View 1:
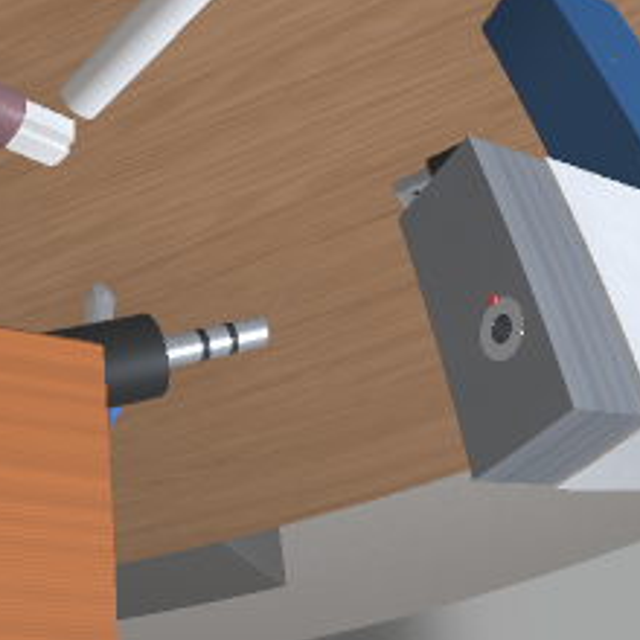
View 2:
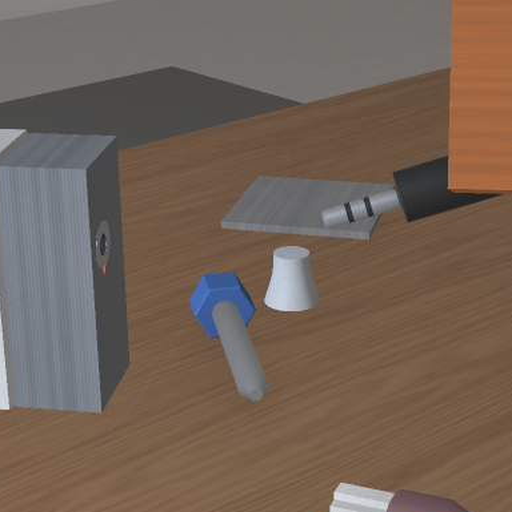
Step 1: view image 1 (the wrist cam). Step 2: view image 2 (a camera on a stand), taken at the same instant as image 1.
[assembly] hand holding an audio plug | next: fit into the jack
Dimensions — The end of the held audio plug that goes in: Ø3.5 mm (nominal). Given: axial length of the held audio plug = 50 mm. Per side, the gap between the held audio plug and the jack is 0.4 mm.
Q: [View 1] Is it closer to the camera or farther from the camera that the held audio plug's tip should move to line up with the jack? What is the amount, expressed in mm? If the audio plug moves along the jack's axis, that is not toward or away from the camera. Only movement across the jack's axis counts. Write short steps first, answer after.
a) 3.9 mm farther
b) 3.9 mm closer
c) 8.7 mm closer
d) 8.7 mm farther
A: View 1: leading end at (263, 330), jack at (501, 329)
View 2: leading end at (323, 220), jack at (102, 244)
Let g be the gap along the axis, d the offset away from view 1's camera, and s the offset downward in view 1
s ≈ 5.3 mm
In view 1 it looks 26.5 mm out along the axis: 0.72 g + 0.69 d - 0.02 s = 26.5
In view 2 it looks 38.5 mm out along the axis: 0.96 g + 0.26 d + 0.08 s = 38.5
Solving: g = 40.7 mm, d = -3.9 mm
Final answer: a

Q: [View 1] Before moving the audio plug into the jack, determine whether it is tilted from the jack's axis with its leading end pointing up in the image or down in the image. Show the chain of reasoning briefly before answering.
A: Leading end at (263, 330)
10 mm back along its center line: (185, 348)
If it were straight, that would be at (185, 316)
The difference has a component of 31.0 px down in the image
At about 9.13 px/mm, that's 31.0 / 9.13 = 3.4 mm
Its back end leans asin(3.4 / 10) = 20° that way, so its leading end points up in the image
Final answer: Up

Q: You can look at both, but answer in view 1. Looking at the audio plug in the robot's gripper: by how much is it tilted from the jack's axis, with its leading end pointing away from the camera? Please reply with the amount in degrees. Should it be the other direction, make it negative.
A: +1
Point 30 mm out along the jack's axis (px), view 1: (331, 297)
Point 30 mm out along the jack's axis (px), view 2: (264, 252)
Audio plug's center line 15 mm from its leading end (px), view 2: (405, 195)
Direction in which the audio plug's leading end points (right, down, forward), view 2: [-0.95, 0.29, 0.09]
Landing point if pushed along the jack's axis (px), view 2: (101, 210)
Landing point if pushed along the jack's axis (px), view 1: (513, 370)

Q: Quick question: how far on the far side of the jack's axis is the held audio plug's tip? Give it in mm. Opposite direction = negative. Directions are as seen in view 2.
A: -2.1

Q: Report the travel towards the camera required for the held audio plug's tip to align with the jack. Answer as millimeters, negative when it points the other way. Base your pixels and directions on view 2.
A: -2.1
